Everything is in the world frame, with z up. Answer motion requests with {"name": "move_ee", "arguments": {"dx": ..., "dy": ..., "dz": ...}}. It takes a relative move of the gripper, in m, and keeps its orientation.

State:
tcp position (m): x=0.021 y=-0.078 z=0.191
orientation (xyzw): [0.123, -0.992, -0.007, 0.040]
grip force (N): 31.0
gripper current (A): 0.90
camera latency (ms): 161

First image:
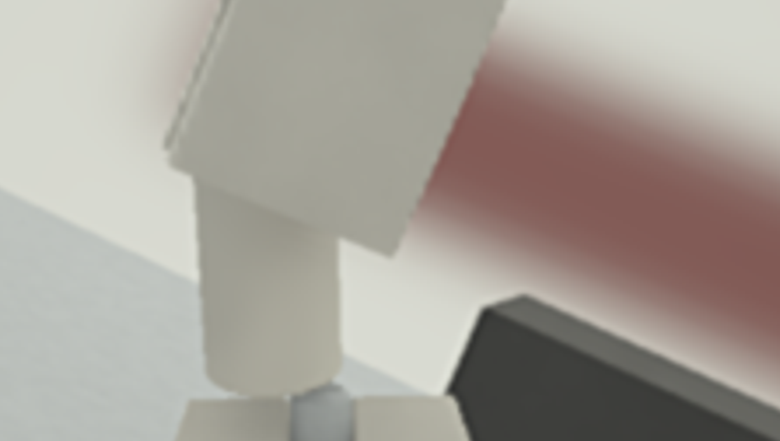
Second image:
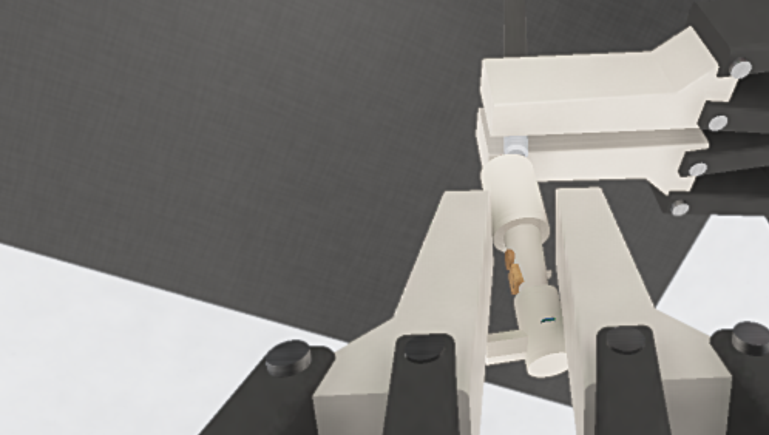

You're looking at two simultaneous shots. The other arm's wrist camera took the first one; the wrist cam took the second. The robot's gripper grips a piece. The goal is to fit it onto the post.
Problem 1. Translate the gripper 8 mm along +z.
{"name": "move_ee", "arguments": {"dx": 0.000, "dy": 0.000, "dz": 0.008}}
